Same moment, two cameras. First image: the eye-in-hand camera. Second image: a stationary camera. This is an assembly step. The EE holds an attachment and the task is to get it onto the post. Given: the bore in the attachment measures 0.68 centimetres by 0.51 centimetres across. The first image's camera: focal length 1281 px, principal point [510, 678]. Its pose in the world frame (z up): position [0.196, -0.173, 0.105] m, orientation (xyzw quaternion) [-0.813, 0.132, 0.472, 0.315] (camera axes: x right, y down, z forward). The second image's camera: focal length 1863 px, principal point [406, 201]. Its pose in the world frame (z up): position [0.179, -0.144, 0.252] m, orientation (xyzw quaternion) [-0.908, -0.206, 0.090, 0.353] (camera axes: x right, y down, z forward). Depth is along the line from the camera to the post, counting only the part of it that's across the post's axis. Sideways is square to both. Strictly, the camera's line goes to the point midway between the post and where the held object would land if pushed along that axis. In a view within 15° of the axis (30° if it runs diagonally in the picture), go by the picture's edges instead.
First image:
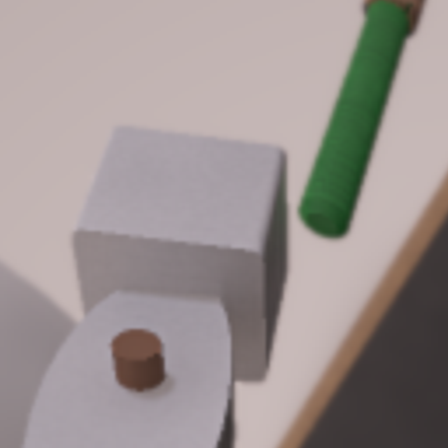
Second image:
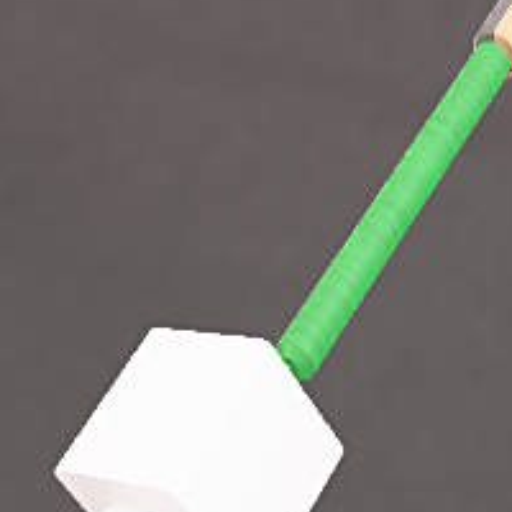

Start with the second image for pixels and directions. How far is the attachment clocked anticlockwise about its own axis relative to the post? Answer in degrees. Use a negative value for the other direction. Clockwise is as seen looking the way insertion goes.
24.1
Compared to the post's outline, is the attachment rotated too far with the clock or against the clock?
against
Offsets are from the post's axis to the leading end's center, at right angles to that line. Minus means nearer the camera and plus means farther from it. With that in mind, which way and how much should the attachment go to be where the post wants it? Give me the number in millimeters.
+13 mm
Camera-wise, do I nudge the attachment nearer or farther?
farther
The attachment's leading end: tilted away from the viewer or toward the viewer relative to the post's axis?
toward
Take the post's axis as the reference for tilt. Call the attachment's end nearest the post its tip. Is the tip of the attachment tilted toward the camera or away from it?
toward
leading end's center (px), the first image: [204, 204]
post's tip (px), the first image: [322, 224]
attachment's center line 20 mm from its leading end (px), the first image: [169, 324]
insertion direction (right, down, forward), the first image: [0.08, -0.77, 0.64]
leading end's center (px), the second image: [248, 389]
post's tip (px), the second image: [289, 369]
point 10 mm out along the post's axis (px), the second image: [244, 437]
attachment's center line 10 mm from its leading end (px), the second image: [198, 469]
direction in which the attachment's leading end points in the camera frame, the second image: [0.44, -0.71, 0.54]
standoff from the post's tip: 12 mm
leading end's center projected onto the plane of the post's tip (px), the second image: [306, 303]
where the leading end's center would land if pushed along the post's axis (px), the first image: [230, 145]
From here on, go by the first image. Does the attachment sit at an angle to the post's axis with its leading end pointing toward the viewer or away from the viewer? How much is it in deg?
toward, 0.9 degrees
